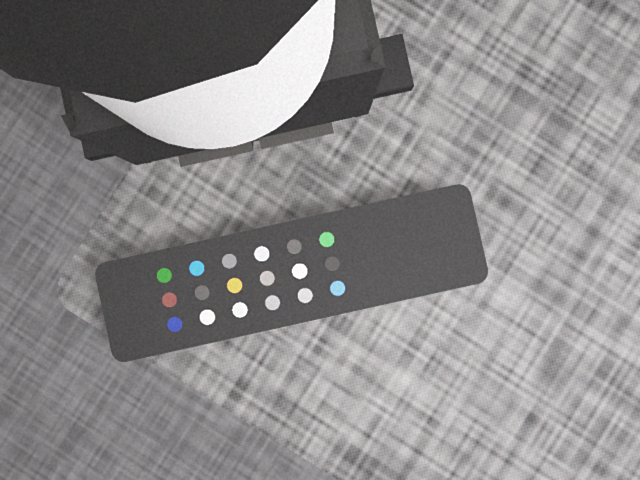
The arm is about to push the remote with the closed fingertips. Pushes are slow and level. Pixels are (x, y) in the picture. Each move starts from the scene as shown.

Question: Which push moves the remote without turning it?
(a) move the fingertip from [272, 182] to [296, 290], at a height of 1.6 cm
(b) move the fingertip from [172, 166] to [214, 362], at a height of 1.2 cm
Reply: (a)

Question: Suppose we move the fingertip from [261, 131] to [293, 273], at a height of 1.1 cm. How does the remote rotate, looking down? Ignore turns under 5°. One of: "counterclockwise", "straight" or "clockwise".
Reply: straight

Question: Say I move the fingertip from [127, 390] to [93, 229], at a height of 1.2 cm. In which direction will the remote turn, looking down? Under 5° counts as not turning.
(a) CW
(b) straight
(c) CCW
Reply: a

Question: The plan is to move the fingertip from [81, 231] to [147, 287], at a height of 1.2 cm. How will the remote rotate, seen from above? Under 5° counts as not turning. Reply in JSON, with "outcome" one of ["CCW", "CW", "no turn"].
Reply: {"outcome": "CCW"}

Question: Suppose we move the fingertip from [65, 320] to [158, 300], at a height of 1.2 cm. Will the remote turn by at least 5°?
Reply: No

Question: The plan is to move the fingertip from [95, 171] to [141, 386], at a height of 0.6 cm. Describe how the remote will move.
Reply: It slides, and turns counterclockwise by about 35° (seen from above).

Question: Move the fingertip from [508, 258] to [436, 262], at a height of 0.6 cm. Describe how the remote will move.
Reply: It slides along with almost no turn.

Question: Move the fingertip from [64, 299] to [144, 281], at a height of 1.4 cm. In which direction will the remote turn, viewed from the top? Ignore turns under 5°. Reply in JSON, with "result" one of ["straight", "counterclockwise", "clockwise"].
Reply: {"result": "straight"}

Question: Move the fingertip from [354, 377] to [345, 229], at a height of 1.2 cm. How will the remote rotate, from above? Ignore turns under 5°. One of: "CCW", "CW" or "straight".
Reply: CCW
